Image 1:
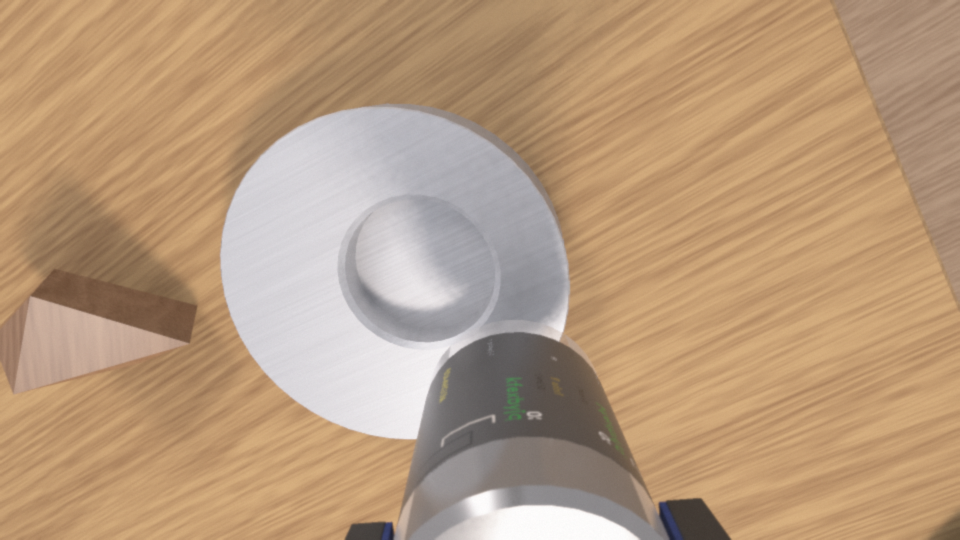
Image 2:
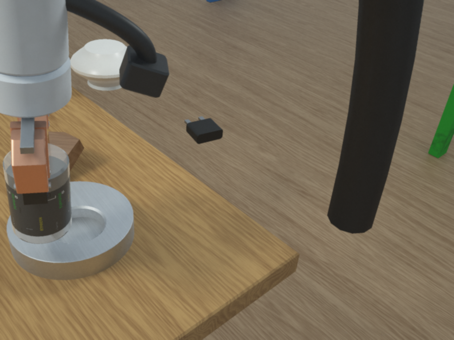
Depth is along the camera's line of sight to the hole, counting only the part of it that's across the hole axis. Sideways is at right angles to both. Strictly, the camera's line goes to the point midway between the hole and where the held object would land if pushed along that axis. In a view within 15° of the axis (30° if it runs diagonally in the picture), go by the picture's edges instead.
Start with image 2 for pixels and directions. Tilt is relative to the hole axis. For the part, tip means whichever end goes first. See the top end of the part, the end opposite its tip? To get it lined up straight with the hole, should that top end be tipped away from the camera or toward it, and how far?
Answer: Away from the camera, 5 degrees.

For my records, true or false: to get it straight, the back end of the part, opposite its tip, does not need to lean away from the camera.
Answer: False

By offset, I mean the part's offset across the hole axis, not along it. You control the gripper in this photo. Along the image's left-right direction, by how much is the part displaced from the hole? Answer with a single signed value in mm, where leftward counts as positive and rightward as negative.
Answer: +30.8 mm

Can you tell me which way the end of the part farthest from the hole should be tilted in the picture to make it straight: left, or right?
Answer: Left

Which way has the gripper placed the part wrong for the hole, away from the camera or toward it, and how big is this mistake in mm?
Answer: Toward the camera, 29.0 mm.
